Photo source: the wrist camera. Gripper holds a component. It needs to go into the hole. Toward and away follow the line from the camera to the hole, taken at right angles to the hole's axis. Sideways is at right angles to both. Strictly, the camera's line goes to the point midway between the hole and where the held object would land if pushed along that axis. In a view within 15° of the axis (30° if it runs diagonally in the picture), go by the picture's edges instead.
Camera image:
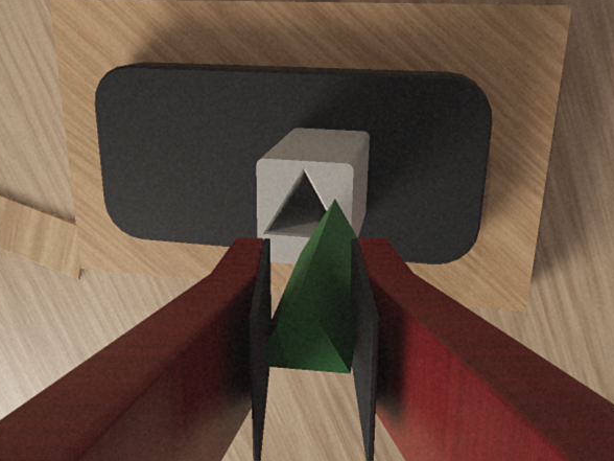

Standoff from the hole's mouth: 5 mm
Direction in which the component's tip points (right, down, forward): [0.16, -0.33, 0.93]
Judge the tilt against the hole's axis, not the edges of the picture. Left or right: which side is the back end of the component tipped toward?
Right
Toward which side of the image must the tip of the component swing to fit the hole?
Right
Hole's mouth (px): [303, 214]
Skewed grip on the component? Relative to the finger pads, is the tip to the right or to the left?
Right
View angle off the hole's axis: 21°
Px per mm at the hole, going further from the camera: 4.3
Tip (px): [334, 236]
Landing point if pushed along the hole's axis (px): [337, 228]
